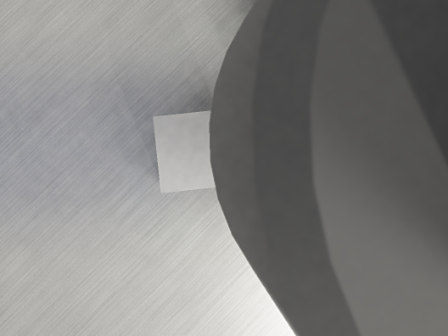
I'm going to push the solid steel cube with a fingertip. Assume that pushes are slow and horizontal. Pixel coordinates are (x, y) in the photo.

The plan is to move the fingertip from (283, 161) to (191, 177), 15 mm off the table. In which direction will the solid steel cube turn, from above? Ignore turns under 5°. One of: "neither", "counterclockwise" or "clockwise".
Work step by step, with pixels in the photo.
In the photo, it goes mostly left.
The center of mass is at (192, 149).
The push's line passes below the center of mass.
Pushing left, below the center of mass, turns it clockwise.
Answer: clockwise
